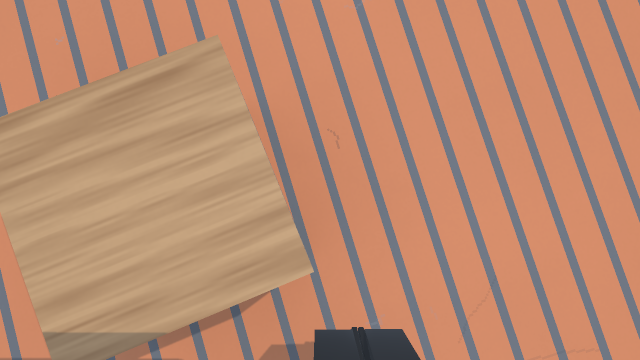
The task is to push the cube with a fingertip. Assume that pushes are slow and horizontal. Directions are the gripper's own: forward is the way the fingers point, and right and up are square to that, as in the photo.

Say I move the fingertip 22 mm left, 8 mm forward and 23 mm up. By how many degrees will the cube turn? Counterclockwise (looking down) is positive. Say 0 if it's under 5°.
13

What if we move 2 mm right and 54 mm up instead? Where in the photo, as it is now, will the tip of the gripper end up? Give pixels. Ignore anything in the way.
[375, 47]

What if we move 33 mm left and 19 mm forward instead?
[199, 301]

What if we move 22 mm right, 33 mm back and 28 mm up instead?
[584, 275]
